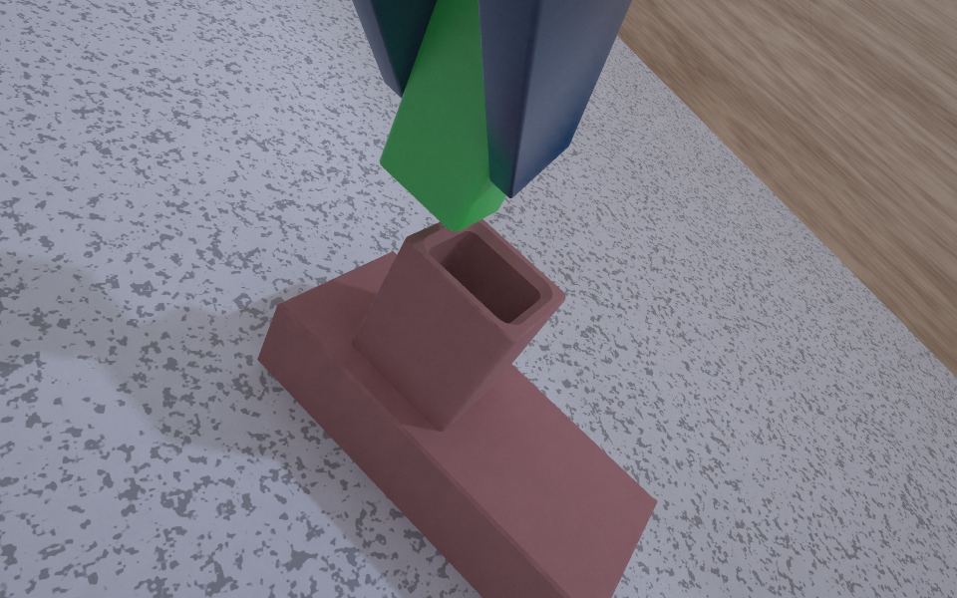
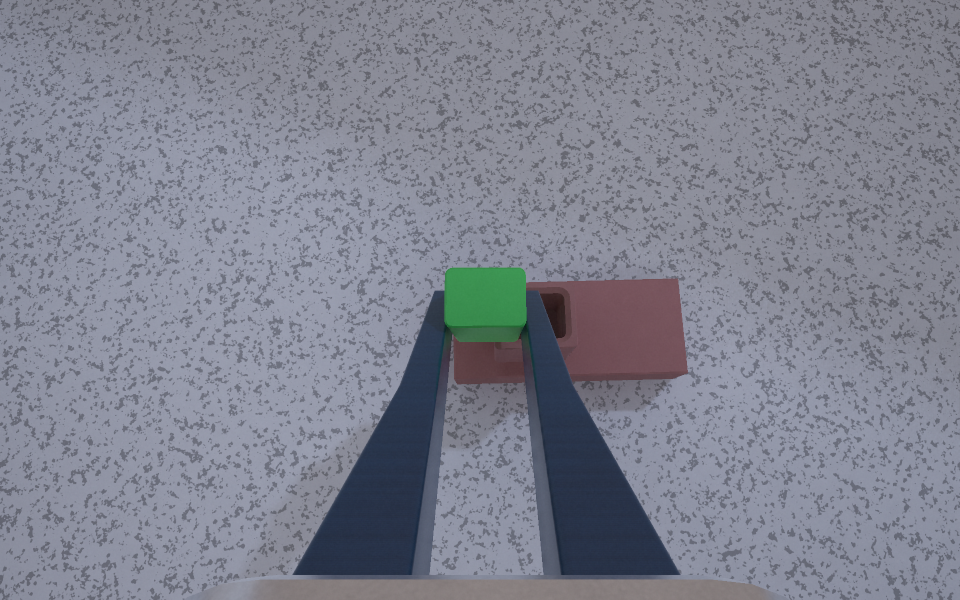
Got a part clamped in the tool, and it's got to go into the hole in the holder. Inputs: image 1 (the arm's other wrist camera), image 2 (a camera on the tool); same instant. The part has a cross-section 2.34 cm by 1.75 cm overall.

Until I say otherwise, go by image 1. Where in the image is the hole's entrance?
(490, 268)
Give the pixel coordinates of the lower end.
(440, 186)
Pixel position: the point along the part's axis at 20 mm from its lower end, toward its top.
(476, 108)
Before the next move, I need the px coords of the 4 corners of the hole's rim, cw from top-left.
(428, 244), (473, 222), (548, 290), (509, 321)
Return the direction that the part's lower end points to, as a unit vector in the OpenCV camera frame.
[-0.40, 0.61, 0.68]
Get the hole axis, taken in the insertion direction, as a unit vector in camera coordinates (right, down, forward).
[-0.45, 0.64, 0.62]
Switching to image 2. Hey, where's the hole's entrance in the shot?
(535, 314)
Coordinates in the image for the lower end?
(487, 318)
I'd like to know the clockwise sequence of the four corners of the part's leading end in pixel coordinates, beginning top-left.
(457, 297), (516, 297), (517, 340), (457, 340)
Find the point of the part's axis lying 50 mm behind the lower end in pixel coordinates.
(485, 298)
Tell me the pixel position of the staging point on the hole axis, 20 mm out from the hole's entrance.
(538, 302)
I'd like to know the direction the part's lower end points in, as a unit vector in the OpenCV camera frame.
[0.01, 0.15, 0.99]
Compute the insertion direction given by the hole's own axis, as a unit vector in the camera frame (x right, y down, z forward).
[0.01, 0.24, 0.97]
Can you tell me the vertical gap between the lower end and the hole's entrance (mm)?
9 mm
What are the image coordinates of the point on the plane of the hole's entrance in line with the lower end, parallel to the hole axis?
(487, 323)
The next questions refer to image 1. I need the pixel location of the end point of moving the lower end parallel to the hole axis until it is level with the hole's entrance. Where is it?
(423, 217)
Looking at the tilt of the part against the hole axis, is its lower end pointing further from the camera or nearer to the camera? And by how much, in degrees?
further, 5°
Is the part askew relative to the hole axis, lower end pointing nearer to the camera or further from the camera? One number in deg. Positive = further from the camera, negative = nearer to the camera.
+5
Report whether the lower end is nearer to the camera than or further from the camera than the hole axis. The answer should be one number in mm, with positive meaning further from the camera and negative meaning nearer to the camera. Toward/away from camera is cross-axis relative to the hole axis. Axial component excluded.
+3
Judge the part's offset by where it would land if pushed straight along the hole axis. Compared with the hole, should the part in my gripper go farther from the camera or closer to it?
It should go closer to the camera.
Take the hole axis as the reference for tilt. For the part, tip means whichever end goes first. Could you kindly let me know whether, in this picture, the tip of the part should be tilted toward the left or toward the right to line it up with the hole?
The tip should be tilted toward the left.
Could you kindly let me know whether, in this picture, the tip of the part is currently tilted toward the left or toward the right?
The tip is tilted toward the right.
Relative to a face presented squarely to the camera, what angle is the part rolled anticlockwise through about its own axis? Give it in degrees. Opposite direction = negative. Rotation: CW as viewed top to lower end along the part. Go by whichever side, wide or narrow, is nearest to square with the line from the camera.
-27
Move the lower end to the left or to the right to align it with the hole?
right
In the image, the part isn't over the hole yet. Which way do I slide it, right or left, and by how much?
Right, 19 mm
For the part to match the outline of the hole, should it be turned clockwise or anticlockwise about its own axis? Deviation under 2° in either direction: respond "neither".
neither
